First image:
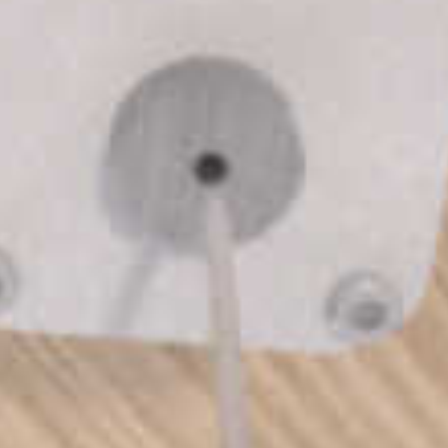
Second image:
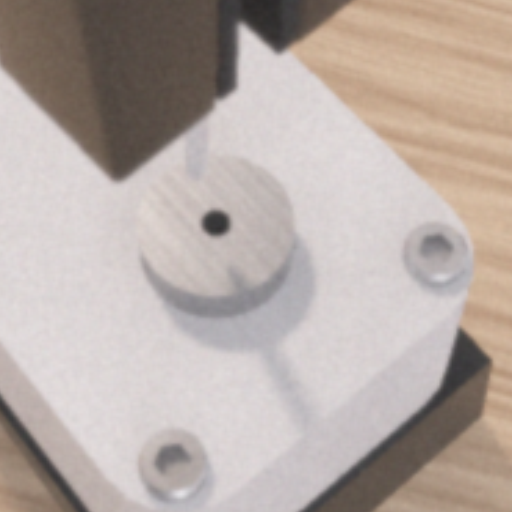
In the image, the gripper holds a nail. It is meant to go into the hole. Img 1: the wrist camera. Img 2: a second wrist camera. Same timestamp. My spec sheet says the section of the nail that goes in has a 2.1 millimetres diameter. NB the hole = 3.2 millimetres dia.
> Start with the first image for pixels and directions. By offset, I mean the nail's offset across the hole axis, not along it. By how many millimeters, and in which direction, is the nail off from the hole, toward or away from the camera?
2.0 mm toward the camera
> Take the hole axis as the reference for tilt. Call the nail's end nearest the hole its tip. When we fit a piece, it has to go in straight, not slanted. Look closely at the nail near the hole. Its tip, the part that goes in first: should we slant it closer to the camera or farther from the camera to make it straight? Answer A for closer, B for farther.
B
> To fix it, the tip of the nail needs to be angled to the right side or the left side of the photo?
It needs to be angled to the left side.
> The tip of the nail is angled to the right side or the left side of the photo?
It is angled to the right side.
